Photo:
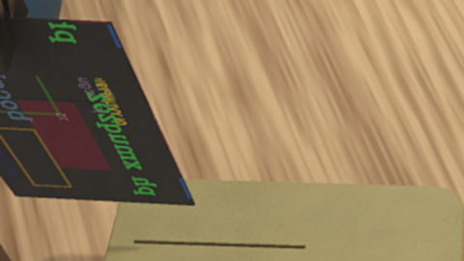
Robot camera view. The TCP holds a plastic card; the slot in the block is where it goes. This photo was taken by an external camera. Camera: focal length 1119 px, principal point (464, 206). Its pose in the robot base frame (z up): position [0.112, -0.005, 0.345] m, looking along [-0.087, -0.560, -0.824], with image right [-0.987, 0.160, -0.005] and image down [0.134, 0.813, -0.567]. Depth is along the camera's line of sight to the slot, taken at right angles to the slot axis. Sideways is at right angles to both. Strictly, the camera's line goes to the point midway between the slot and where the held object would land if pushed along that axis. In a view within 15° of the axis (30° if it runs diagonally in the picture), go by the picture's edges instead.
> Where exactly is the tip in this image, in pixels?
(105, 200)

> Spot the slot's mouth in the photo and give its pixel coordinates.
(219, 244)

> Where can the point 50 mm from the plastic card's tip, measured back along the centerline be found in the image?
(48, 105)

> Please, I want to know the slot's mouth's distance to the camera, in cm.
36.0 cm

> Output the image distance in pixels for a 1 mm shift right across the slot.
3.3

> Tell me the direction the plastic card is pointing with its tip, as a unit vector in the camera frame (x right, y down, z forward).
[0.01, 0.48, 0.88]

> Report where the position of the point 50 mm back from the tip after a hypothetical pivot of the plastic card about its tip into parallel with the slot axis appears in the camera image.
(53, 90)

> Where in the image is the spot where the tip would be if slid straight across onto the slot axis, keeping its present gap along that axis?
(204, 201)

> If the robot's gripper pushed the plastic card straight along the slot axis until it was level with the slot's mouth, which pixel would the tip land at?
(125, 243)

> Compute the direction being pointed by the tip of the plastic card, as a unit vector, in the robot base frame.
[-0.02, -0.10, -1.00]

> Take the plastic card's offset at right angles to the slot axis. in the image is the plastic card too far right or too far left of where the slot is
too far left

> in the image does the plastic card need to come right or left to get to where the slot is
right

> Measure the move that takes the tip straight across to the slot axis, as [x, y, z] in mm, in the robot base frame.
[-29.0, 5.0, 0.0]

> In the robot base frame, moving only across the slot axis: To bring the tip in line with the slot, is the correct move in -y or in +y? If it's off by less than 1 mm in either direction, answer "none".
+y

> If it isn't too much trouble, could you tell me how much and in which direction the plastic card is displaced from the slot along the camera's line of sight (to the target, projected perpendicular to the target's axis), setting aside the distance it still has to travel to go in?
13.2 mm away from the camera

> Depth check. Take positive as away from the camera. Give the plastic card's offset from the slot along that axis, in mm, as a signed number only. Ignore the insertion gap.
+13.2

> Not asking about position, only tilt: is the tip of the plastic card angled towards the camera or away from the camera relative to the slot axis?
Away

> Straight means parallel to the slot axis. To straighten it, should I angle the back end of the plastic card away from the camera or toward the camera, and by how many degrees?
Away from the camera, 5 degrees

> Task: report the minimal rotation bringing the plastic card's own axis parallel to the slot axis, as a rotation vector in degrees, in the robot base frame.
[5, -1, 0]

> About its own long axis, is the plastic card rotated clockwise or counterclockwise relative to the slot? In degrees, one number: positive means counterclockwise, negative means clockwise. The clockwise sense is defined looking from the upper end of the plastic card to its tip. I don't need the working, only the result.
-1

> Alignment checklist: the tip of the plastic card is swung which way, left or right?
right
